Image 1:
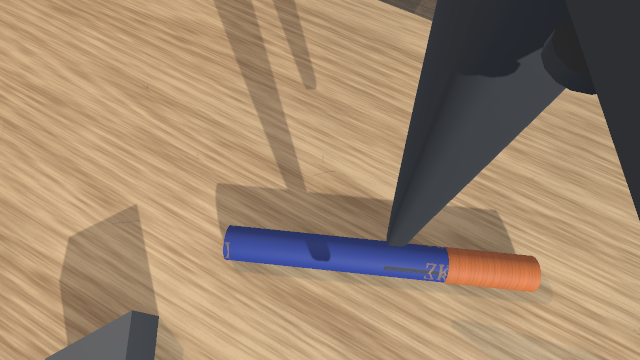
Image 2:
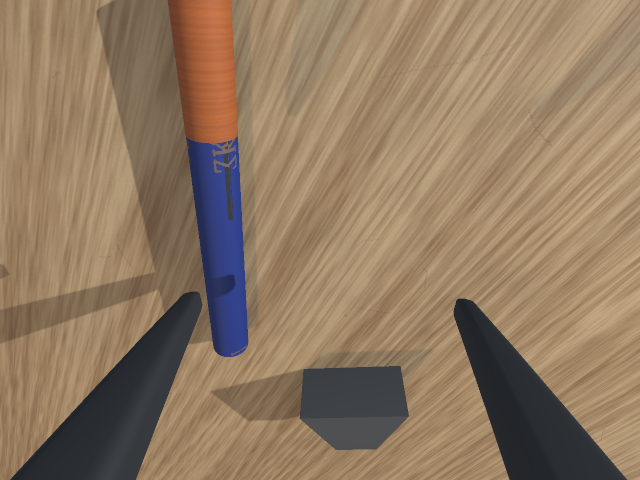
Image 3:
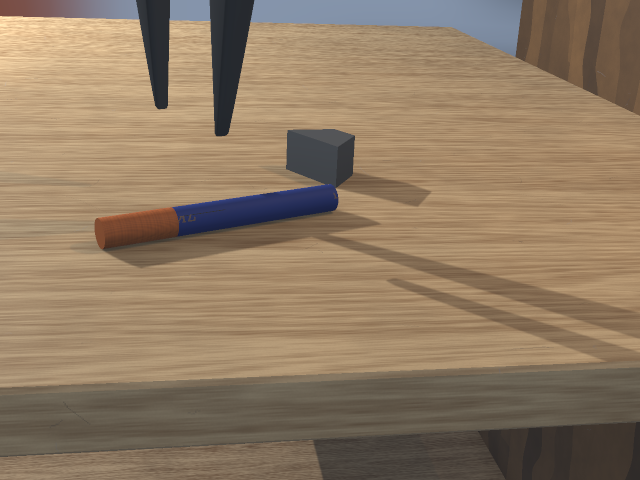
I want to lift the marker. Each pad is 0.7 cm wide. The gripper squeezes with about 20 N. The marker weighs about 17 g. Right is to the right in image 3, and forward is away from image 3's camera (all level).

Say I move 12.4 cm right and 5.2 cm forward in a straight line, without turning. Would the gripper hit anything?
No.
